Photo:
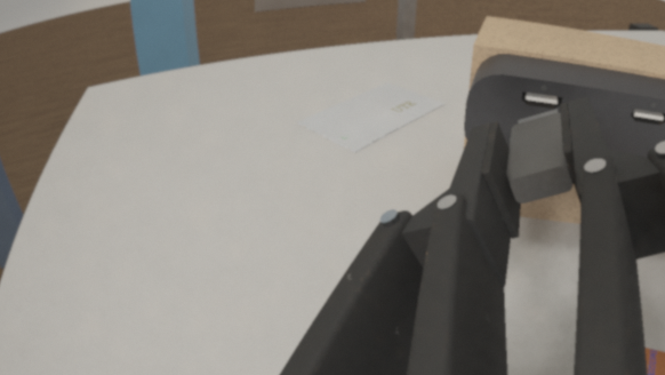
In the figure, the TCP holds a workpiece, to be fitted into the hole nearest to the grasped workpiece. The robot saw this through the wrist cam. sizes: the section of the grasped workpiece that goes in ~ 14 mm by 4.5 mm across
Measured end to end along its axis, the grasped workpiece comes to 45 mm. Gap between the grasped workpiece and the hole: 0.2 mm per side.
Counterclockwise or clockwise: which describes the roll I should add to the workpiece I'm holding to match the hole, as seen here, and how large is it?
Clockwise, 26°.
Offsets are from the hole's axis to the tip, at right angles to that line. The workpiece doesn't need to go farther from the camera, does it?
No, it doesn't.
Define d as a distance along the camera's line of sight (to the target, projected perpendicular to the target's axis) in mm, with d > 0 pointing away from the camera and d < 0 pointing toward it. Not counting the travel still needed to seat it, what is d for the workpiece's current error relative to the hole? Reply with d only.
4
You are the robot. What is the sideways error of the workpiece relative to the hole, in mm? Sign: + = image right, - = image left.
-1 mm
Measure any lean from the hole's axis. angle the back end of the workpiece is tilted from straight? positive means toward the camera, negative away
+3°
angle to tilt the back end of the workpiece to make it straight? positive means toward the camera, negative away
-3°
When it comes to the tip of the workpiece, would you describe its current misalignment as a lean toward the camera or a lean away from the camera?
Away
